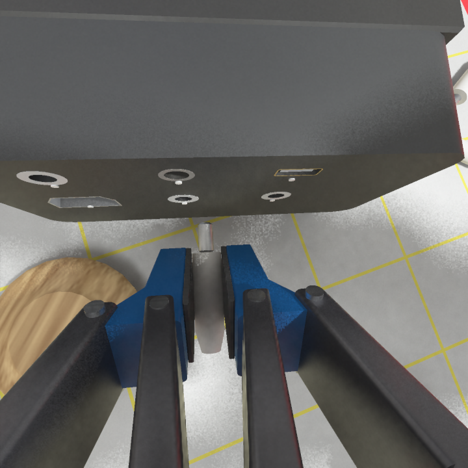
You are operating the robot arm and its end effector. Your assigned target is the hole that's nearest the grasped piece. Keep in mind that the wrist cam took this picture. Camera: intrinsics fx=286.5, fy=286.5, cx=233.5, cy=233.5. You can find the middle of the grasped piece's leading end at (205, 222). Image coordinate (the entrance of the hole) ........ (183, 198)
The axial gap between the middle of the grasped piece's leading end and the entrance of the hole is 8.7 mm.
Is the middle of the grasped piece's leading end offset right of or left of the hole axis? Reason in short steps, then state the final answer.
Leading end at (205, 222), hole at (183, 198)
Gap along the axis ≈ 8.7 mm
Pushed straight in, it lands at (203, 199)
Its miss has a component of 20.4 px right
Scale that way ≈ 2.77 px/mm
Offset = 20.4 / 2.77 = 7.4 mm
Final answer: right
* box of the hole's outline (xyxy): [174, 196, 192, 201]
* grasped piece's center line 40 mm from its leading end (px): (210, 335)
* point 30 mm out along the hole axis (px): (186, 283)
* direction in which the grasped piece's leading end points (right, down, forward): [-0.06, -0.99, 0.11]
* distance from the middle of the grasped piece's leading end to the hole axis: 7.7 mm
